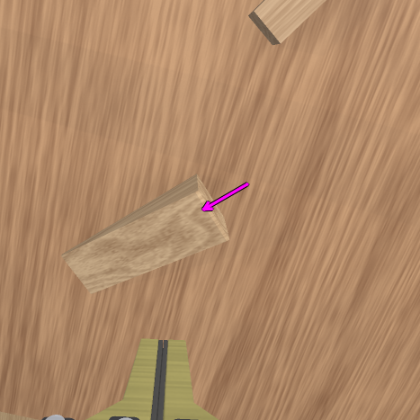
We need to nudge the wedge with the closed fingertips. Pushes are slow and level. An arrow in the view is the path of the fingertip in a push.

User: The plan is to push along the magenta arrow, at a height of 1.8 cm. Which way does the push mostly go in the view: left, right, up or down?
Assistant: left

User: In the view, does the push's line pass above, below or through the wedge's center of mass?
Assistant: Through it

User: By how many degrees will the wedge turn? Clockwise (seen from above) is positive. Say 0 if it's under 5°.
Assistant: 0
